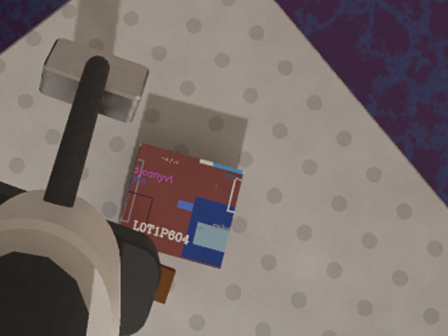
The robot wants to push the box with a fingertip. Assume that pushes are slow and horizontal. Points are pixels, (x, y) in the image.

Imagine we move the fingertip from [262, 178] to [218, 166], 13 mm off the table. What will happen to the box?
It slides, and turns counterclockwise by about 20° (seen from above).
